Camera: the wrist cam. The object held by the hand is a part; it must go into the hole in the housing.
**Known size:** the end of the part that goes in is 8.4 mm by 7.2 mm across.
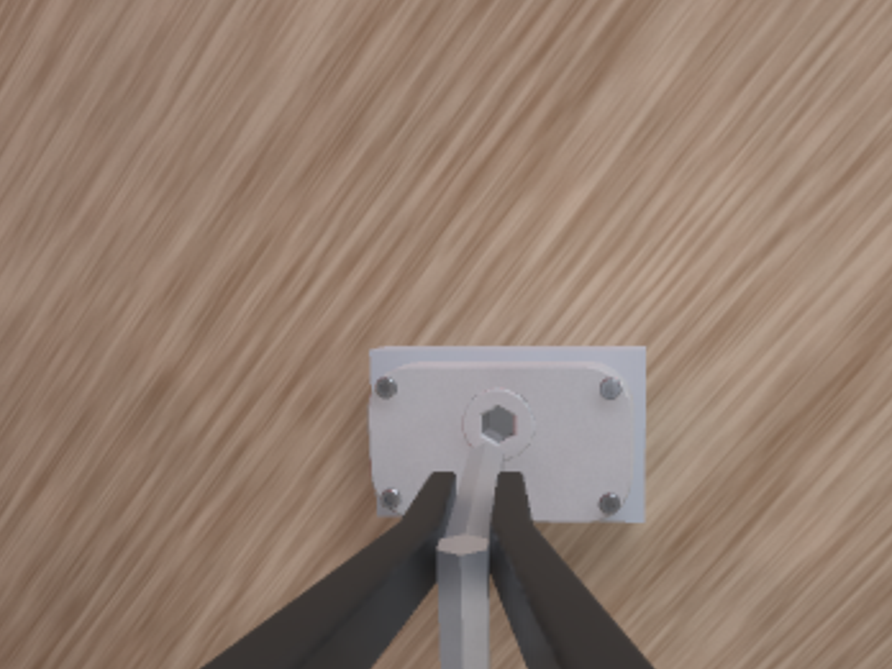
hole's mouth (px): (497, 425)
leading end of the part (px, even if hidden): (486, 460)
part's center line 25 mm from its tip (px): (478, 497)
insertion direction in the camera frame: [0.13, -0.18, 0.97]
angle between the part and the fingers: 0 degrees
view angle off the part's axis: 16 degrees
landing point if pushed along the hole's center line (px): (507, 438)
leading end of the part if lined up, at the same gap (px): (475, 445)

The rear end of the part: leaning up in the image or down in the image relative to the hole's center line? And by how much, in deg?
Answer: 5 degrees down

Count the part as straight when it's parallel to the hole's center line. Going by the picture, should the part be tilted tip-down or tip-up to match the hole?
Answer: tip-down

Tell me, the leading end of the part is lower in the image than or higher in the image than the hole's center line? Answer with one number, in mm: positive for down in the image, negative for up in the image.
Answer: 3

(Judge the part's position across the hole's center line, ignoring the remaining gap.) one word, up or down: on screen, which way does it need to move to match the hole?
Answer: up

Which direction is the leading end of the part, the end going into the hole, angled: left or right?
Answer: left
